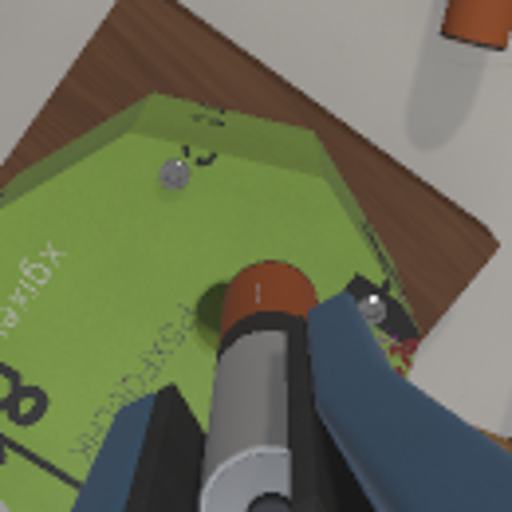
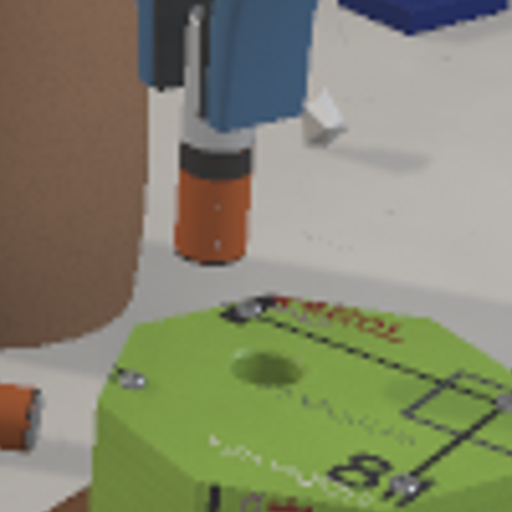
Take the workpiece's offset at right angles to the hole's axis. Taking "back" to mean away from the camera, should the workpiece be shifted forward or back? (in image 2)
forward

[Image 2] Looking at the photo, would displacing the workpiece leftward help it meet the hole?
No
